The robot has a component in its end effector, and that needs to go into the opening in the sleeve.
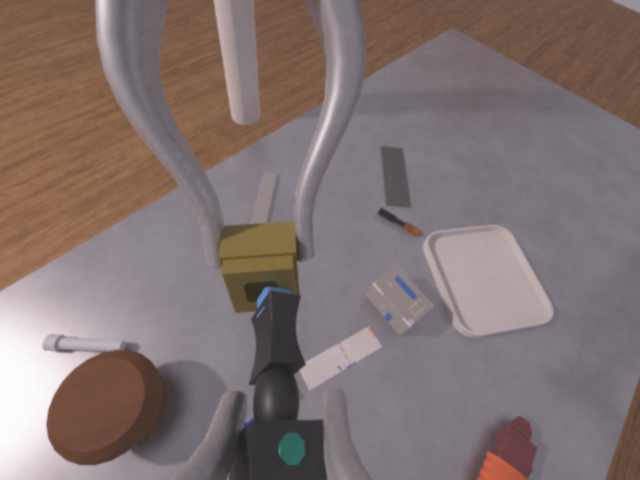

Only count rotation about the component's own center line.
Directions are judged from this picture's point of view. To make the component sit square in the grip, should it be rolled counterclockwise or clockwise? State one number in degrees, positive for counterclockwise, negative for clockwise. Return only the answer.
27

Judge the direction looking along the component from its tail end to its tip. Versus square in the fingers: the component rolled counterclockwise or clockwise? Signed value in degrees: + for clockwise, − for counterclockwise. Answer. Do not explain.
27

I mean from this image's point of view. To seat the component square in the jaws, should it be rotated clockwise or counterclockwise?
Counterclockwise
